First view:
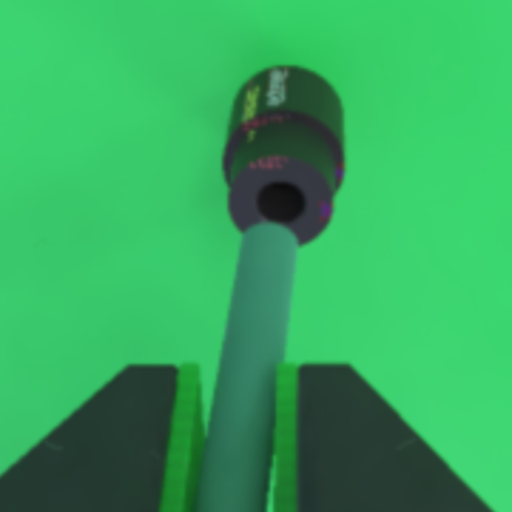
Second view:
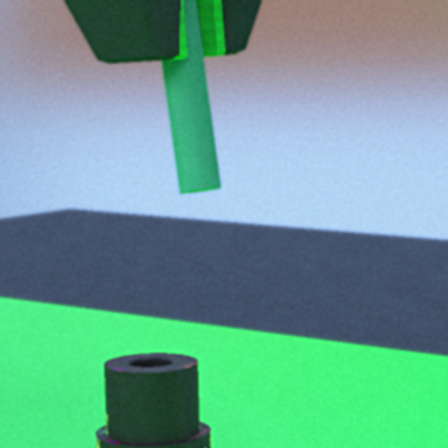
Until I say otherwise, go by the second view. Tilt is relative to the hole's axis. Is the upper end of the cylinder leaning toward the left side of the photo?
Yes

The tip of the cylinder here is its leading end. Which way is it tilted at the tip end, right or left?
right

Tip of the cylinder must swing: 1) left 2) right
1

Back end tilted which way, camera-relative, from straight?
Away from the camera.

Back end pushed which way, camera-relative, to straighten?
Toward the camera.

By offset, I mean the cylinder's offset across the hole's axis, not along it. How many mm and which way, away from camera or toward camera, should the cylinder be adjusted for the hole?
8.1 mm away from the camera.

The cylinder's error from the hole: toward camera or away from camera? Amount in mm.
Toward camera, 8.1 mm.

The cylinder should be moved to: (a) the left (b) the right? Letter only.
a

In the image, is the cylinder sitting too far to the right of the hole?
Yes
